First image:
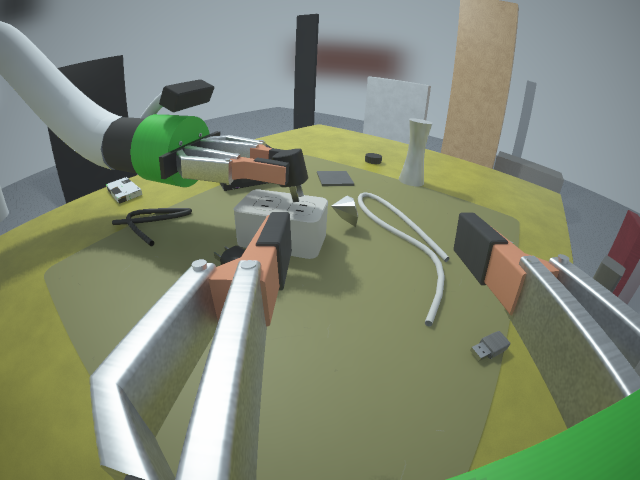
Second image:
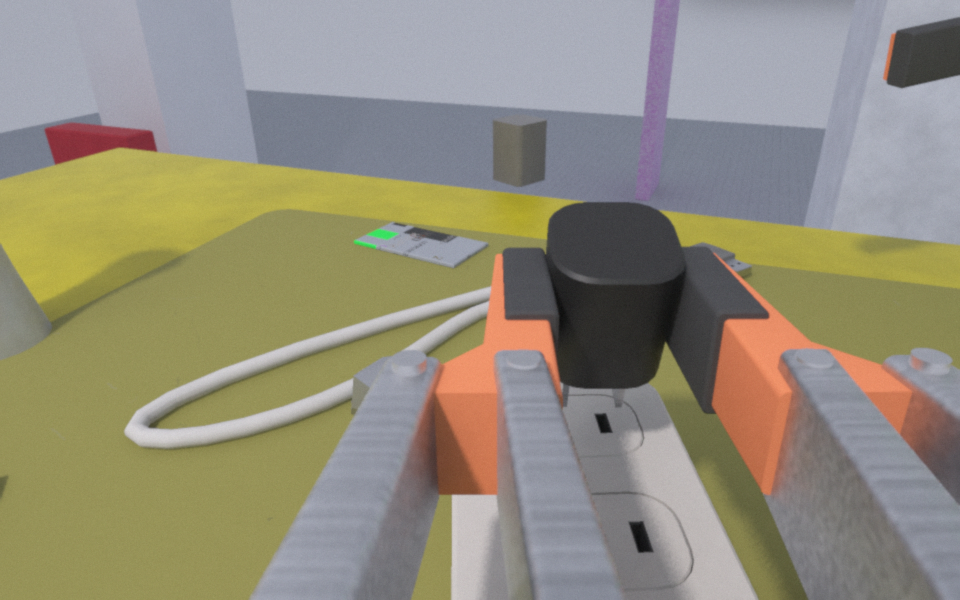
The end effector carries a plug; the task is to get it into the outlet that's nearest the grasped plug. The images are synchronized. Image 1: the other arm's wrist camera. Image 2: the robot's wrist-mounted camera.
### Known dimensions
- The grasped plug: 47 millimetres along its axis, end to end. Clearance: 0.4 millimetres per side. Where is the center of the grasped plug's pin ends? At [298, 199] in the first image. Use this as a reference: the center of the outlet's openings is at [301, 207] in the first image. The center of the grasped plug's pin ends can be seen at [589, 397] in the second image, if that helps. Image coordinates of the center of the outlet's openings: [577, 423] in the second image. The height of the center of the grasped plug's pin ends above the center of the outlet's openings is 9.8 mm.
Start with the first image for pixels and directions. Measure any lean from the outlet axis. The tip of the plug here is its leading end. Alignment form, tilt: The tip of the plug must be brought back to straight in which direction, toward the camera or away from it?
The tip must be brought back 4° away from the camera.
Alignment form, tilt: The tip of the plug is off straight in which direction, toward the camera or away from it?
The tip is off straight by 4° toward the camera.
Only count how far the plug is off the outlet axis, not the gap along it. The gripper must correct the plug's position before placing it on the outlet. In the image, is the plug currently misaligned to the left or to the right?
To the left
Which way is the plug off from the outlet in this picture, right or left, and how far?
Left, 3.1 mm
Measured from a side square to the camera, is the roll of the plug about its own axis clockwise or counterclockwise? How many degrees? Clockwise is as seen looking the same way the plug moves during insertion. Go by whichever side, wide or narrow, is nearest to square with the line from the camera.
Hard to tell from this view: somewhere between 43° clockwise and 11° clockwise. A closer look or another angle would help.
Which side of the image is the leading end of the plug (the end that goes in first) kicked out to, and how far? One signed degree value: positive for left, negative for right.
-14°
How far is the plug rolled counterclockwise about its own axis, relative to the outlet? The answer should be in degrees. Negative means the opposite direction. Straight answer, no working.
-3
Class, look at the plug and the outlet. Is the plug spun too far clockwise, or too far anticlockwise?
clockwise
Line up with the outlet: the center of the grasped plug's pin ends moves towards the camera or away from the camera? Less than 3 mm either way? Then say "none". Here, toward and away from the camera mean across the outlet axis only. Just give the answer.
none
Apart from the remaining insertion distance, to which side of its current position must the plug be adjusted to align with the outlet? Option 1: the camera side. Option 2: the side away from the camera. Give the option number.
2
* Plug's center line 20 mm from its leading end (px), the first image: [293, 179]
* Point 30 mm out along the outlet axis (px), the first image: [302, 179]
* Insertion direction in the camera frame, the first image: [-0.05, 0.85, 0.53]
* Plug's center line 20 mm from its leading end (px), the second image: [598, 338]
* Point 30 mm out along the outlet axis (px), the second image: [585, 317]
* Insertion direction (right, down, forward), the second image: [0.01, 0.89, 0.45]
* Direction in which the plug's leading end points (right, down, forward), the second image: [0.00, 0.75, 0.66]
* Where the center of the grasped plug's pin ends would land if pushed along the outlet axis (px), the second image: [586, 430]
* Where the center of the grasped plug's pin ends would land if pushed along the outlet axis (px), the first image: [298, 208]
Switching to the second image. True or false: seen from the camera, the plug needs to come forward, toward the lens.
False
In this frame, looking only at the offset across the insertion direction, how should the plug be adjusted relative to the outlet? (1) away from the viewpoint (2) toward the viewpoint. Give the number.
1
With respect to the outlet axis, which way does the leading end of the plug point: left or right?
Left
